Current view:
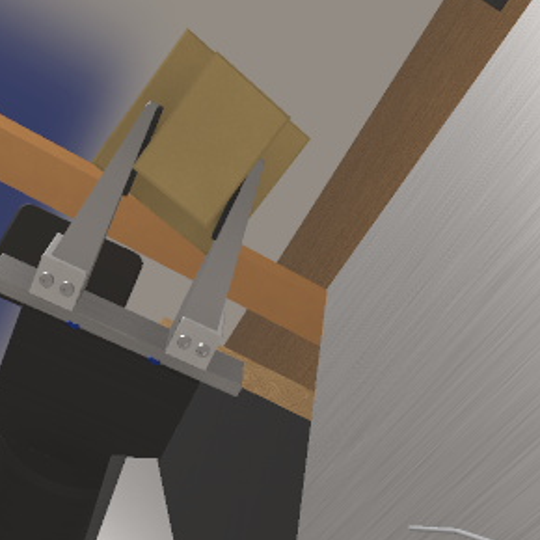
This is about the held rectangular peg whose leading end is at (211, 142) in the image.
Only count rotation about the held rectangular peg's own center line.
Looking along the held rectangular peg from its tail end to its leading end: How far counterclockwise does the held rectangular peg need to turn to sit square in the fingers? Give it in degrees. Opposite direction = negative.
-13
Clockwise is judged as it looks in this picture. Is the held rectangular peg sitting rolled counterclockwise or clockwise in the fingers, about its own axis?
clockwise
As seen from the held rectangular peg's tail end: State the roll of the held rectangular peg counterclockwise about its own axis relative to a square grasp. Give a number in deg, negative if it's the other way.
13
